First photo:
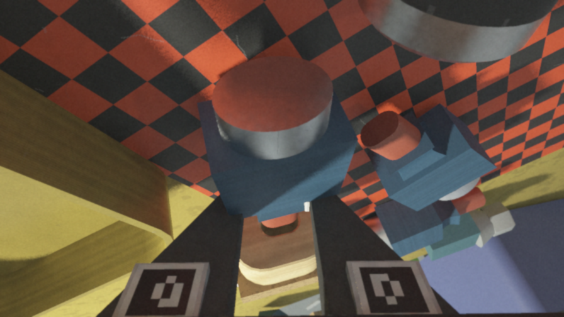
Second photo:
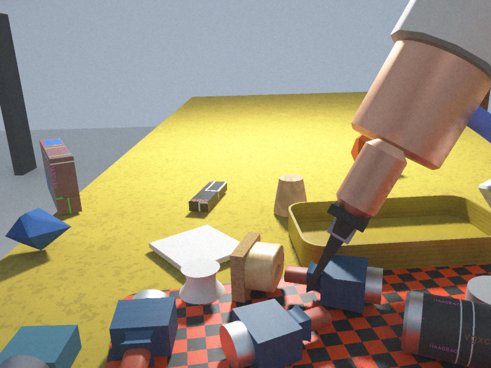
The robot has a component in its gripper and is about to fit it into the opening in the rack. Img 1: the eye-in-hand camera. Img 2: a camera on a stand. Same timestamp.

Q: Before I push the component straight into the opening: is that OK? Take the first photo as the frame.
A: Yes. It's lined up and straight, so guide it straight in.

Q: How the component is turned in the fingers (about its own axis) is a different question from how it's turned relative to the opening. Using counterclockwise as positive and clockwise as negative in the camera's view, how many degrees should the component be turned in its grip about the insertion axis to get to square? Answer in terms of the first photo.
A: -15°
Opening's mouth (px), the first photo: [279, 221]
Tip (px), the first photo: [279, 214]
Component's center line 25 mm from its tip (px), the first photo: [277, 183]
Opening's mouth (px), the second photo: [277, 272]
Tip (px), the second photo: [286, 273]
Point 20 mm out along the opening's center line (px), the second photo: [303, 275]
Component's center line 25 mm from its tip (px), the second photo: [319, 277]
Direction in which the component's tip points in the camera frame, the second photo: [-0.95, -0.07, 0.31]
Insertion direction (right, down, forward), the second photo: [-0.95, -0.07, 0.31]
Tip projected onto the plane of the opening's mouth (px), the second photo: [277, 272]
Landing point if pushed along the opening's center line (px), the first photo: [279, 221]
